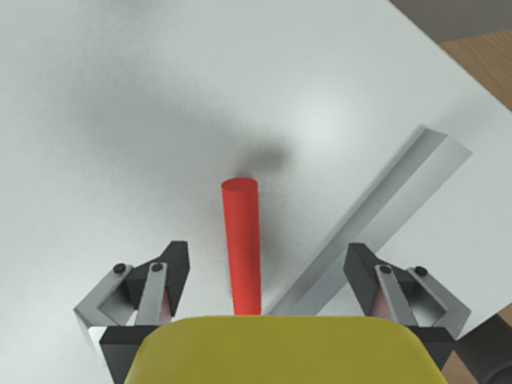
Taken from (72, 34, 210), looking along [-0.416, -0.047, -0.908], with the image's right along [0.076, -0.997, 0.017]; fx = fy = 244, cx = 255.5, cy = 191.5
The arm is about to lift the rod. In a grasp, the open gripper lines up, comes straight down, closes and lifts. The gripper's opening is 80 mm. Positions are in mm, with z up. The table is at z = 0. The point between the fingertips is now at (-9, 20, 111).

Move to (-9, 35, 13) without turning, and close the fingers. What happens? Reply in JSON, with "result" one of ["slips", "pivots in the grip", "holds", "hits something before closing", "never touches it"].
{"result": "holds"}

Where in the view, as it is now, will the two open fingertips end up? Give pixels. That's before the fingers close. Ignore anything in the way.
(197, 180) and (289, 182)

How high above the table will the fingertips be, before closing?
13 mm
